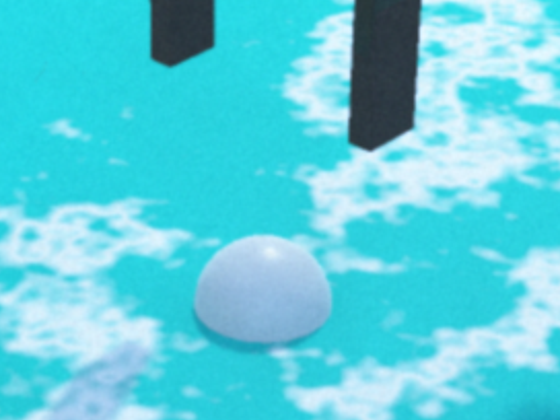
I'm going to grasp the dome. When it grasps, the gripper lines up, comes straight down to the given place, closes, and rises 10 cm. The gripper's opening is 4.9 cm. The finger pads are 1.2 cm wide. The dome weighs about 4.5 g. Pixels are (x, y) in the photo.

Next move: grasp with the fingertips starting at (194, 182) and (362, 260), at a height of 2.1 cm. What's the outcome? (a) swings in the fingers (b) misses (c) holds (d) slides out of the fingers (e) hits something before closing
b
